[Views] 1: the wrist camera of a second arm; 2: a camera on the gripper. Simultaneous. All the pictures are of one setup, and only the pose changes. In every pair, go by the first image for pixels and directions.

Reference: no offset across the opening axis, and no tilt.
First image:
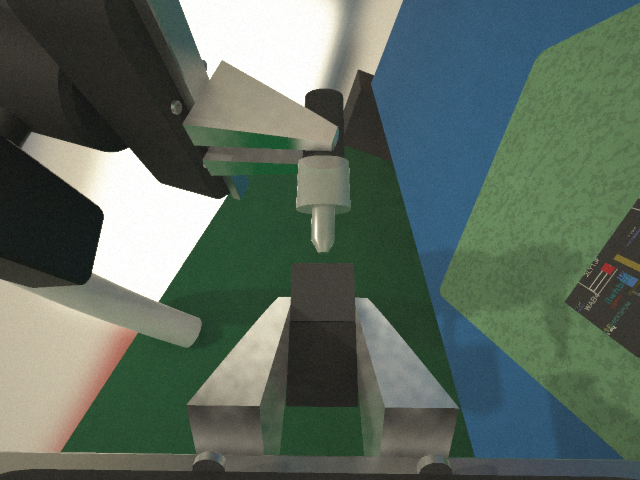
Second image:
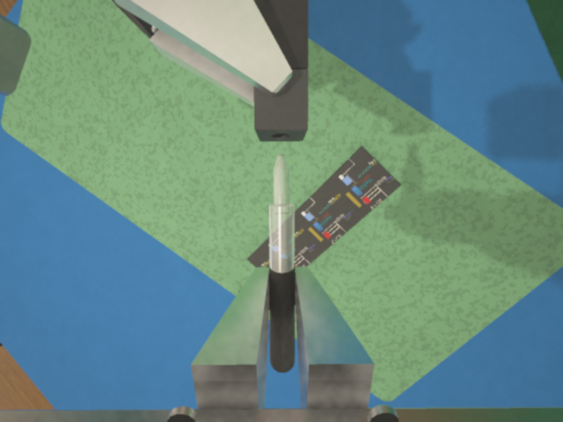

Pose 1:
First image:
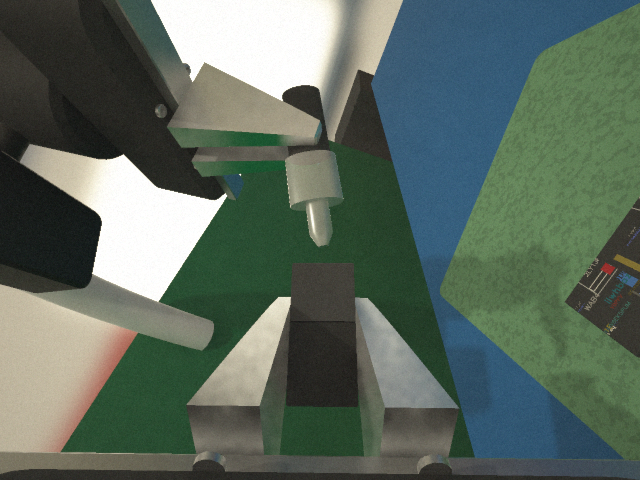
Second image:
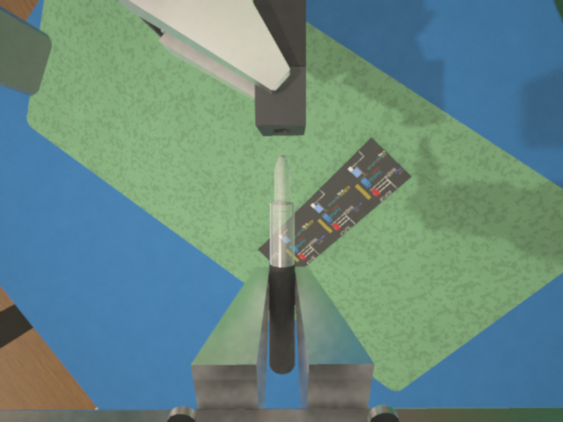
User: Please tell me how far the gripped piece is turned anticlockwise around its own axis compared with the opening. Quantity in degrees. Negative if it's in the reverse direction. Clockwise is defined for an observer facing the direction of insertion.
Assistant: -3
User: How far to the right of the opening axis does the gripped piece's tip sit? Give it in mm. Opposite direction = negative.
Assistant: 0
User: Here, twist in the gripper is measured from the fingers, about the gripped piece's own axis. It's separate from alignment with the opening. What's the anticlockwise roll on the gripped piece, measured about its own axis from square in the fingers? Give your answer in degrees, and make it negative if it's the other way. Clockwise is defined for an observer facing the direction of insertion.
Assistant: 0
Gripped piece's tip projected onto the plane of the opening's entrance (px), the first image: (323, 270)

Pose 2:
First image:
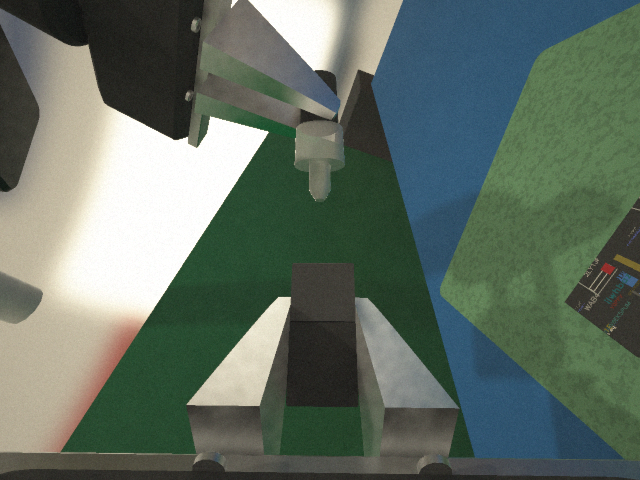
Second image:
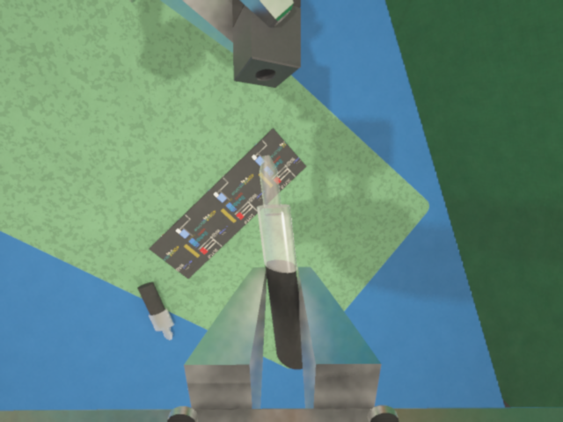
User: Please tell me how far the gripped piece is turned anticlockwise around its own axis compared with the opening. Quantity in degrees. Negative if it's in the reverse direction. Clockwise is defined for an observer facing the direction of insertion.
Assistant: -1
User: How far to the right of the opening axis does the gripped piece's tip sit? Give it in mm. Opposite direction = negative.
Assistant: -1
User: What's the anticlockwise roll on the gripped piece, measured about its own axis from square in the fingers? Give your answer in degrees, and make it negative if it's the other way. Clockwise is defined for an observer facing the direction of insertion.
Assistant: -26
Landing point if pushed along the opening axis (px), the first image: (319, 269)

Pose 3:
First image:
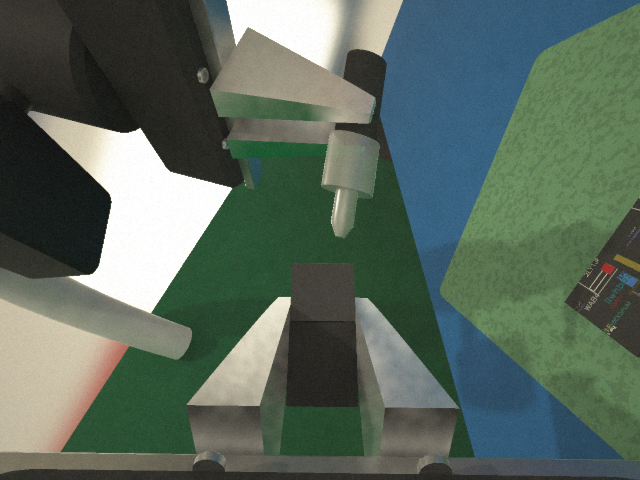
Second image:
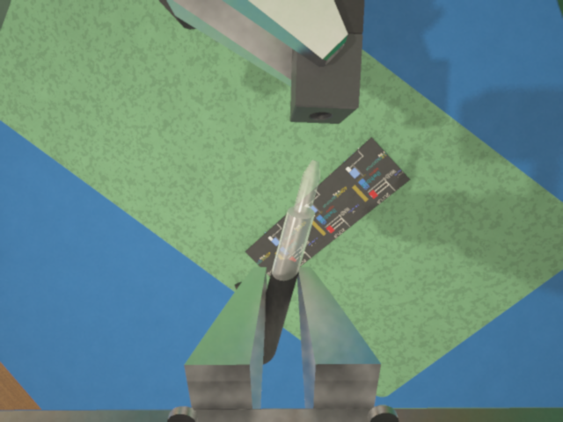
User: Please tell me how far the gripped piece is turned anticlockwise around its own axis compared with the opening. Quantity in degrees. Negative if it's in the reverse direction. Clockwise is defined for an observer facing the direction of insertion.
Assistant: 17
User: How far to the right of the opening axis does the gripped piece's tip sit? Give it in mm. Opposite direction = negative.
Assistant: 6
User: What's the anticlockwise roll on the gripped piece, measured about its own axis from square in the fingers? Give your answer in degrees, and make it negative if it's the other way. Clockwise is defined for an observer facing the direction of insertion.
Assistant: 16
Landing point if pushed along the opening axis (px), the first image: (340, 270)

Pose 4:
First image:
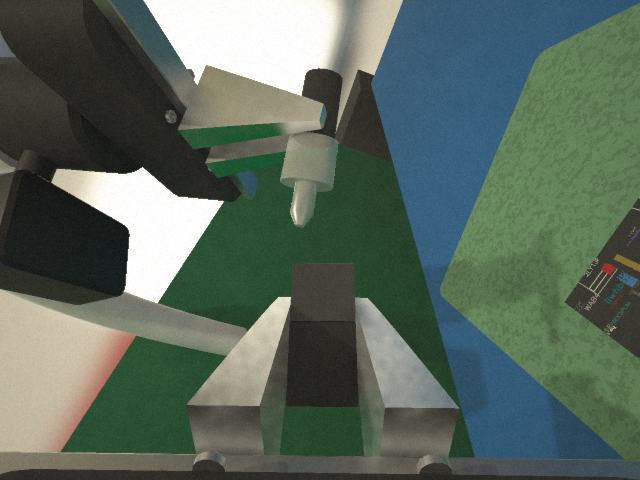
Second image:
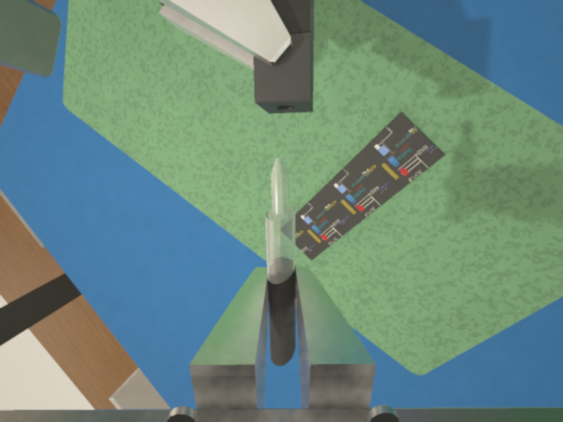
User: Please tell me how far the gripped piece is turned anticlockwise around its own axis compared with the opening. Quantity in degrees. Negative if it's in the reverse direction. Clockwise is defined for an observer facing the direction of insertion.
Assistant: 4
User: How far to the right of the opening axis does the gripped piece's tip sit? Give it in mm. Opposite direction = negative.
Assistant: -9
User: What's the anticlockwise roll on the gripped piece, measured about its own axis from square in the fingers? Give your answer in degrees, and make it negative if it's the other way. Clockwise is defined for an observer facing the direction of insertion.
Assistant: 13
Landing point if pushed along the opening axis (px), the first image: (297, 269)

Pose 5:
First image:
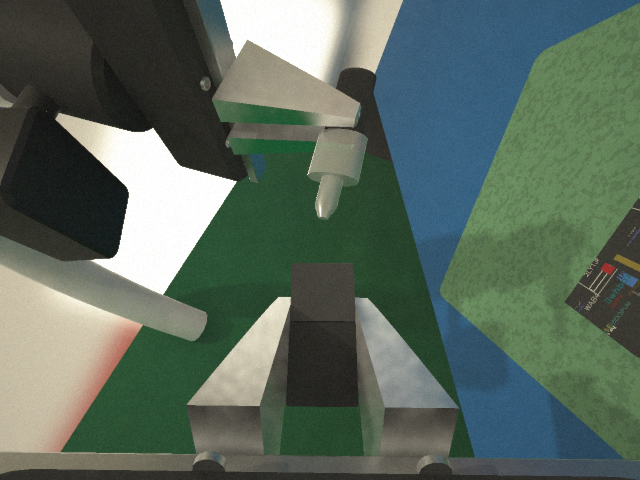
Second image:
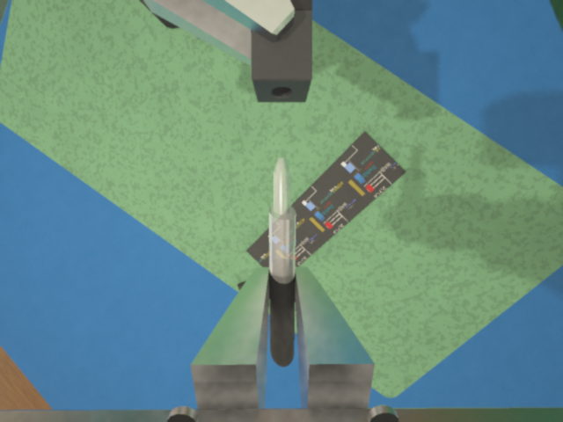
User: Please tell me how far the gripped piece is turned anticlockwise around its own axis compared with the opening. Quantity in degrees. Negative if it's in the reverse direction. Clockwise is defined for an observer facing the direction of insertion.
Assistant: -5
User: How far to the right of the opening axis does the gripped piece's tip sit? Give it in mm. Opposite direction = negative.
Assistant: 0
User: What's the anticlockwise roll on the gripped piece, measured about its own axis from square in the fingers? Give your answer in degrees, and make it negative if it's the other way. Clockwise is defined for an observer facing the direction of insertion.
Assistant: -5
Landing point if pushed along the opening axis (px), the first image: (322, 270)
